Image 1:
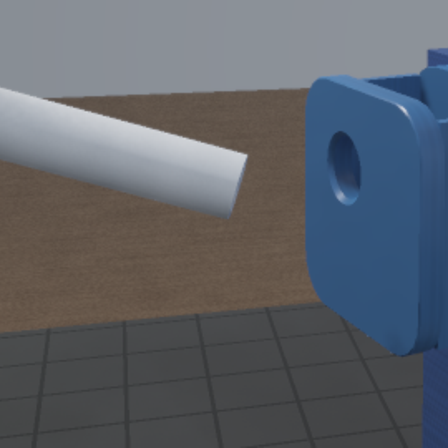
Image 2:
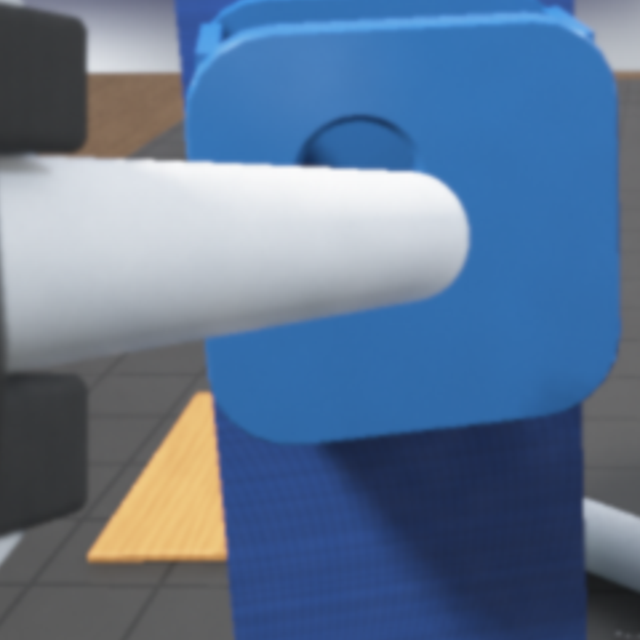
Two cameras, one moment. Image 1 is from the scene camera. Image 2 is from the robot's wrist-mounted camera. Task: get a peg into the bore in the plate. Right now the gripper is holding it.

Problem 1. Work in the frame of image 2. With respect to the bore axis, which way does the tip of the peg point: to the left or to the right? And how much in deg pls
23° right

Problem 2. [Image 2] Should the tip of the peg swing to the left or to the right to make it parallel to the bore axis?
left

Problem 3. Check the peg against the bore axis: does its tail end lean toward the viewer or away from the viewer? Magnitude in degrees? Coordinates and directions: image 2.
24° toward

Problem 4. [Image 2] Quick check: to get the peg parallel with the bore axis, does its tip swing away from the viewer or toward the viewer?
toward
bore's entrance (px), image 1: (343, 168)
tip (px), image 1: (237, 187)
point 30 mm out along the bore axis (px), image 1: (230, 184)
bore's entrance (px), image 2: (359, 179)
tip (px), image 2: (408, 237)
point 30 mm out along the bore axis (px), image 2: (377, 242)
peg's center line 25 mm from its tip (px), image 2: (314, 243)
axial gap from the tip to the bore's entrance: 29.6 mm
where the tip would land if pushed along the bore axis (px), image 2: (386, 175)
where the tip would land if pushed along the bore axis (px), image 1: (350, 170)

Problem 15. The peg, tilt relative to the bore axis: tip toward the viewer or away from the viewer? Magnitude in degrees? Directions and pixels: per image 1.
24° toward

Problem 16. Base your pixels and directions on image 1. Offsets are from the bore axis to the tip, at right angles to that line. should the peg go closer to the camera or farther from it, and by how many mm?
farther from the camera, 3.7 mm
